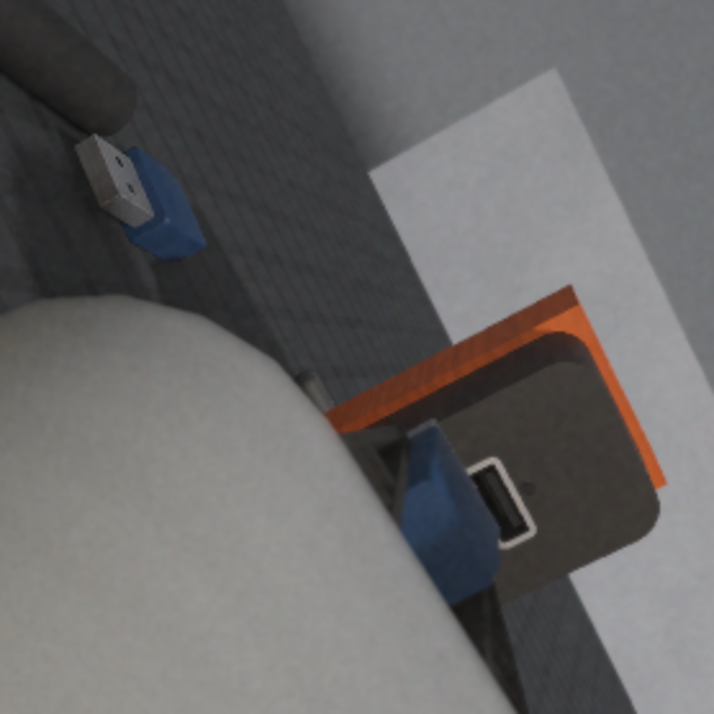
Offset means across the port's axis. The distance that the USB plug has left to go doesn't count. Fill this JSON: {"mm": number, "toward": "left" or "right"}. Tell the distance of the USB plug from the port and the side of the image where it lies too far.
{"mm": 8.0, "toward": "left"}
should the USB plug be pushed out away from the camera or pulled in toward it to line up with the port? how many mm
pushed out away from the camera, 13.0 mm
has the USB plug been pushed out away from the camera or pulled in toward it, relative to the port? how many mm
pulled in toward the camera, 13.0 mm
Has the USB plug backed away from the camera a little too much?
No
